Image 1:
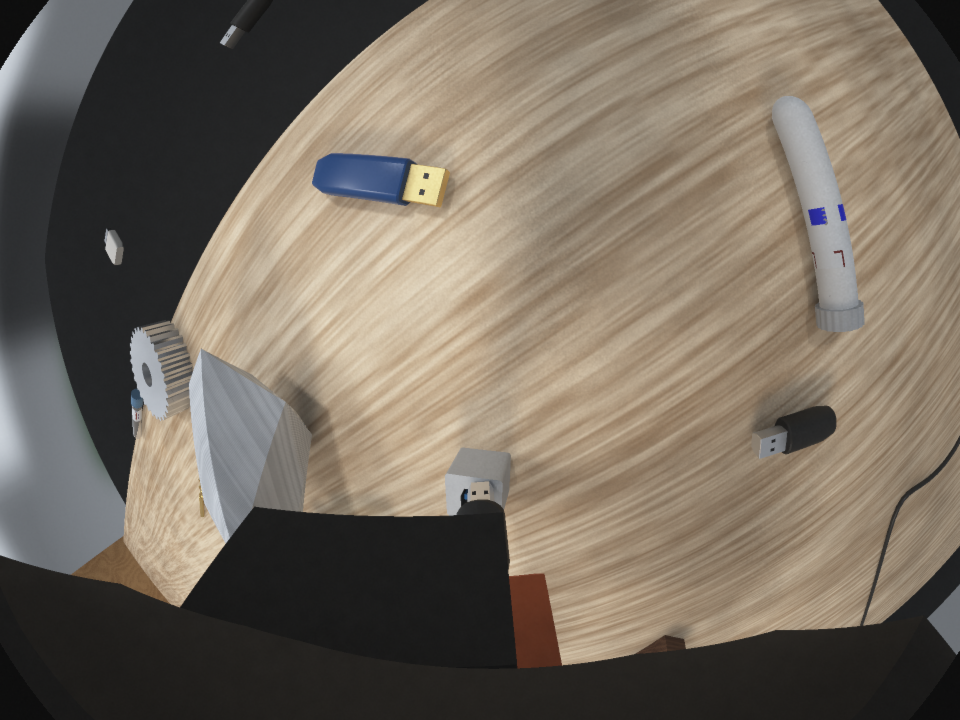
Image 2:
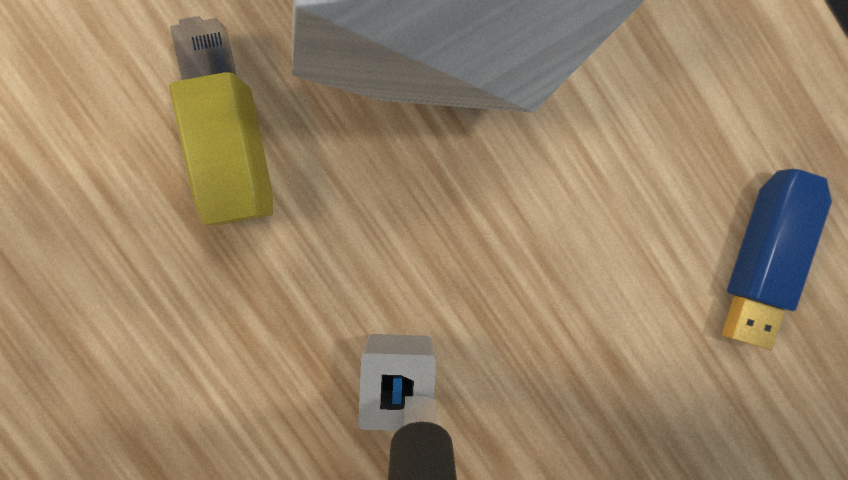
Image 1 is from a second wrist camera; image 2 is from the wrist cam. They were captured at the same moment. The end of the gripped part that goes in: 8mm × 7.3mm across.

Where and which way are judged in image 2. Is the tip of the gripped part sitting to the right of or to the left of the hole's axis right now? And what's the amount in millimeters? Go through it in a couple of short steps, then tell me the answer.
Tip at (420, 409), hole at (397, 392)
Gap along the axis ≈ 2.3 mm
Pushed straight in, it lands at (420, 405)
Its miss has a component of 23.2 px to the right
Scale that way ≈ 4.09 px/mm
Offset = 23.2 / 4.09 = 5.7 mm
=> 5.7 mm right
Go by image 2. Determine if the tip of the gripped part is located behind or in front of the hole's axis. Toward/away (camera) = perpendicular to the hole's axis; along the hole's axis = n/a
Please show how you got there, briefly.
Image 2: tip at (420, 409), hole at (397, 392)
Image 1: tip at (480, 490), hole at (473, 499)
Let g be the gap along the axis, d the offset away from image 2's camera, and s the offset to the right in image 2
s ≈ 5.7 mm
In image 2 it looks 3.7 mm out along the axis: 0.38 g + 0.92 d - 0.06 s = 3.7
In image 1 it looks -3.4 mm out along the axis: 0.65 g - 0.27 d - 0.71 s = -3.4
Solving: g = 2.4 mm, d = 3.4 mm
=> Behind
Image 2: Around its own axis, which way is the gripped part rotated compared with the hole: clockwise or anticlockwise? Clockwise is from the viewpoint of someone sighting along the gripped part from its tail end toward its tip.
Anticlockwise
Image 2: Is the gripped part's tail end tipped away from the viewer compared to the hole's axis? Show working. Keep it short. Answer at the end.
Tip at (420, 409)
10 mm back along its center line: (421, 439)
If it were straight, that would be at (422, 430)
The difference has a component of 10.4 px away from the viewer
At about 4.52 px/mm, that's 10.4 / 4.52 = 2.3 mm
Its tail end leans asin(2.3 / 10) = 13° that way, so its tip points toward the viewer
=> Yes
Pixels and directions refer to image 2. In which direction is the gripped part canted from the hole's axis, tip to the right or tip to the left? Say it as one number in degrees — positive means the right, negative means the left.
2
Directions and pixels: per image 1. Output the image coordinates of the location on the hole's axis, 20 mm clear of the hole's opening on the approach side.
(456, 540)
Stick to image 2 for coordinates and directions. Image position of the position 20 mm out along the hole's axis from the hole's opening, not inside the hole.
(395, 432)
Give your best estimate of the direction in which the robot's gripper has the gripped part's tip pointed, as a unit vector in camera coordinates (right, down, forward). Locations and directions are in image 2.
[-0.01, -0.27, 0.96]
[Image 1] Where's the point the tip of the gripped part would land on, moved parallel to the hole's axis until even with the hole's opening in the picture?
(482, 486)
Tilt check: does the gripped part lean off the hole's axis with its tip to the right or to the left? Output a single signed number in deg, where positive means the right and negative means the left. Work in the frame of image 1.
-13
